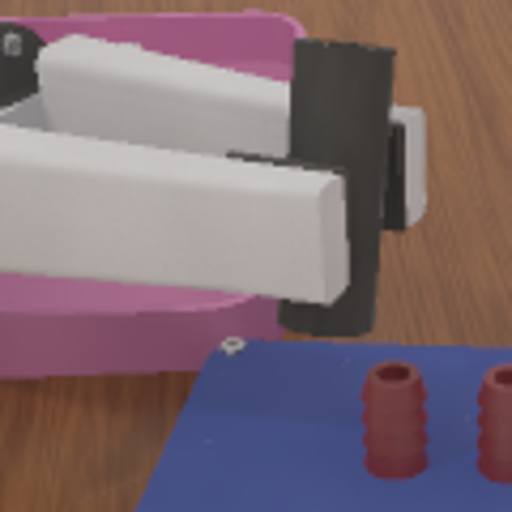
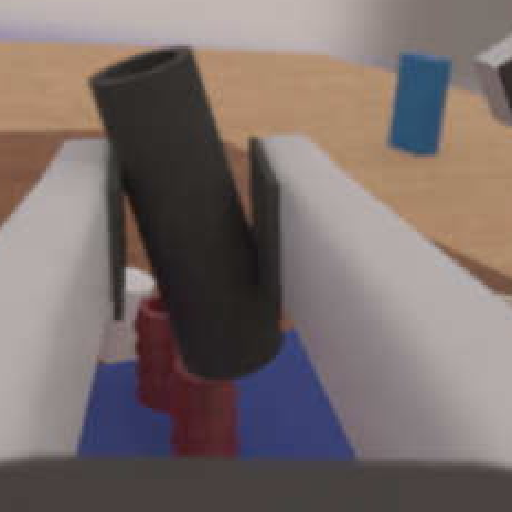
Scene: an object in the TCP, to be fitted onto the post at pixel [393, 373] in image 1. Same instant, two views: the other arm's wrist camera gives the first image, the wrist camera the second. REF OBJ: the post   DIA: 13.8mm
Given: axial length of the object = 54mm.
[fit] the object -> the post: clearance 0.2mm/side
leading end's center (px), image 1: [326, 325]
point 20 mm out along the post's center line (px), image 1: [390, 285]
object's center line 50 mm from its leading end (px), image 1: [343, 68]
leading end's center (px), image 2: [232, 346]
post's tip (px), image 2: [201, 365]
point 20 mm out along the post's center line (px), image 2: [198, 269]
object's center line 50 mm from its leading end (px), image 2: [147, 88]
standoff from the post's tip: 11 mm
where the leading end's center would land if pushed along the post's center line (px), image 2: [234, 404]
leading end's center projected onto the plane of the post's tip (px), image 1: [329, 374]
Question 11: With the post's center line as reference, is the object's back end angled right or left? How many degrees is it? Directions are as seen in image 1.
right, 7 degrees
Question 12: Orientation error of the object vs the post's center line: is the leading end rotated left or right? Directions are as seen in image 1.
left
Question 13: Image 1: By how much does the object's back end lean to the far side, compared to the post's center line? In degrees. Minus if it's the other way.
14
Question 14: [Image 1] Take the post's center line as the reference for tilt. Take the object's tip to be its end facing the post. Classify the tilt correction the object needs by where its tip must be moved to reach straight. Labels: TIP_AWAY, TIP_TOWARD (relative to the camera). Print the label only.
TIP_AWAY
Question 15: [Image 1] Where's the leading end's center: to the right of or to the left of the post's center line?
left
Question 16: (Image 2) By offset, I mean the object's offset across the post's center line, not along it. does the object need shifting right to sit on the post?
no
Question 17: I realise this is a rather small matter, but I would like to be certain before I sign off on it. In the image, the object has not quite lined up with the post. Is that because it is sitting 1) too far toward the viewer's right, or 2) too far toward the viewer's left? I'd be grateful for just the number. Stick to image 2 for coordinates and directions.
1
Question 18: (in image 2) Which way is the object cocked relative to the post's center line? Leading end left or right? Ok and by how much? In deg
right, 15 degrees
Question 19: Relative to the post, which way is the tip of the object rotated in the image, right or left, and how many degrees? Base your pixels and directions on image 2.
Right, 15 degrees
